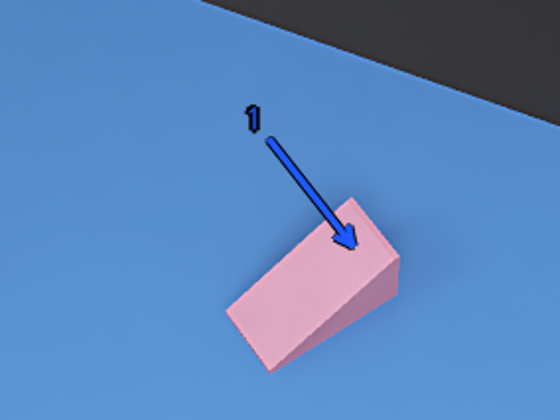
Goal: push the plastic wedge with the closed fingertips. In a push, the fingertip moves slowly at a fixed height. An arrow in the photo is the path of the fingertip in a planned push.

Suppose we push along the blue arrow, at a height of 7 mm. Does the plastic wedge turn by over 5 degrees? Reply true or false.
true

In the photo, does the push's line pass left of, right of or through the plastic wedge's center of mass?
Right of it

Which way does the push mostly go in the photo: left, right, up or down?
down
